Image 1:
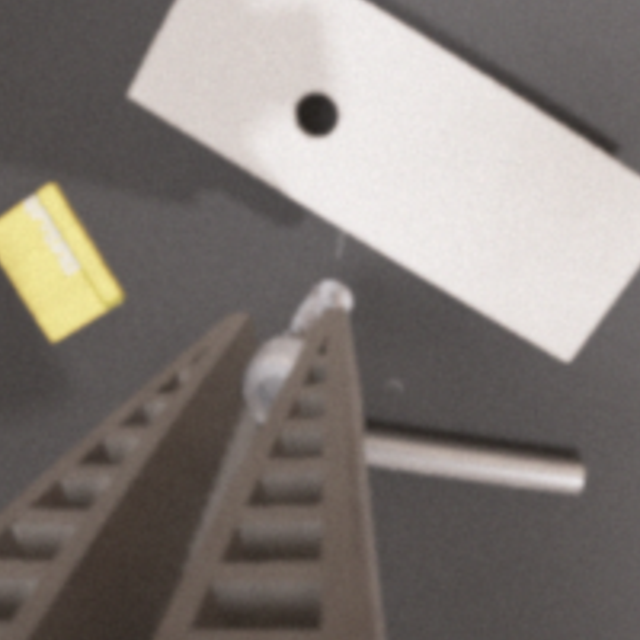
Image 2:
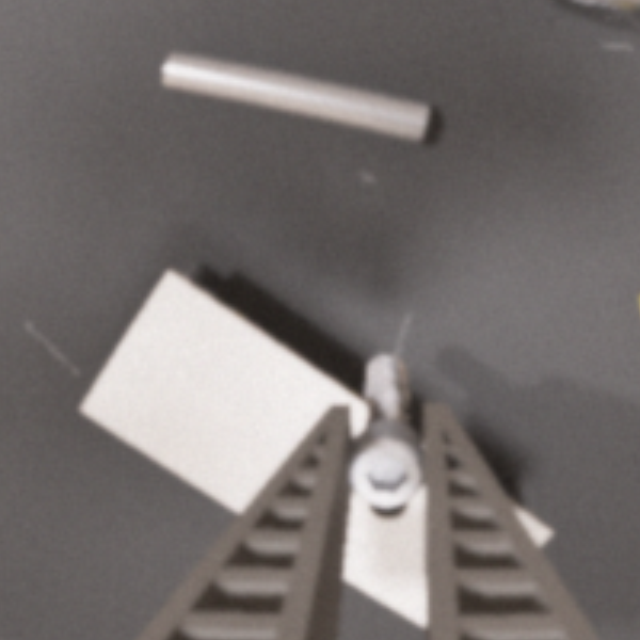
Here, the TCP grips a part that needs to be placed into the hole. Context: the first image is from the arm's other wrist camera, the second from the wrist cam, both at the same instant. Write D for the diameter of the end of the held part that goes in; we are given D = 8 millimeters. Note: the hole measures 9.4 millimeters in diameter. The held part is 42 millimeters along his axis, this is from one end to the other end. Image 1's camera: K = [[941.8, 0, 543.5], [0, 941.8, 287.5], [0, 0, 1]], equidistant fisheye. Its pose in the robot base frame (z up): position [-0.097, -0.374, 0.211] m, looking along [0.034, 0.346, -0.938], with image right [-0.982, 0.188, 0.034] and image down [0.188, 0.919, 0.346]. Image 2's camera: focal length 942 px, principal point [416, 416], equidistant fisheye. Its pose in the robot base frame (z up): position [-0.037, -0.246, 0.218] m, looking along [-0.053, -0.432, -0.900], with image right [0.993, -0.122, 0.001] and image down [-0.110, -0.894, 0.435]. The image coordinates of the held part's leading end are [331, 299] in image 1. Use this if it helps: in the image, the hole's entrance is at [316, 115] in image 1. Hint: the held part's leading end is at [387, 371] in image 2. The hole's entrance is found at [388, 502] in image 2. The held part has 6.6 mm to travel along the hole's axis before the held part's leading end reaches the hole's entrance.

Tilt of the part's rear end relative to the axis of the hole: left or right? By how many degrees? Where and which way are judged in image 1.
Can't tell exactly from this view: probably between 6 degrees left and 34 degrees right. I'd look again from closer, or from another side.
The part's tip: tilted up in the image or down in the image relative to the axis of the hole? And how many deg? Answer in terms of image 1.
Unclear from this view: probably between 19 degrees up and 21 degrees down. A closer look or another angle would help.
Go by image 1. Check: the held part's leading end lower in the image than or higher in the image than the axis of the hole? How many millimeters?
lower, 34.4 mm
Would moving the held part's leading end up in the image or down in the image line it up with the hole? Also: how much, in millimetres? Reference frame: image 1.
up, 34.4 mm
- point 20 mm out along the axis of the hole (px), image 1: [292, 136]
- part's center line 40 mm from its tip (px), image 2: [386, 471]
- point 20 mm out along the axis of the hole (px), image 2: [385, 552]
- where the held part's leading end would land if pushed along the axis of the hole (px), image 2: [388, 359]
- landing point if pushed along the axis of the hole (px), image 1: [337, 287]
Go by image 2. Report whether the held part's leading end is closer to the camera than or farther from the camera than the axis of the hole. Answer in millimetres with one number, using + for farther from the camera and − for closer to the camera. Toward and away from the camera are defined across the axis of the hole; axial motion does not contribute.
-34.4
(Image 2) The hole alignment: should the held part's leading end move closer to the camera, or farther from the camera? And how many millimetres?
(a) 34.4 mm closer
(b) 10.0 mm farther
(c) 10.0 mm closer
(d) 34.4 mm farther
d
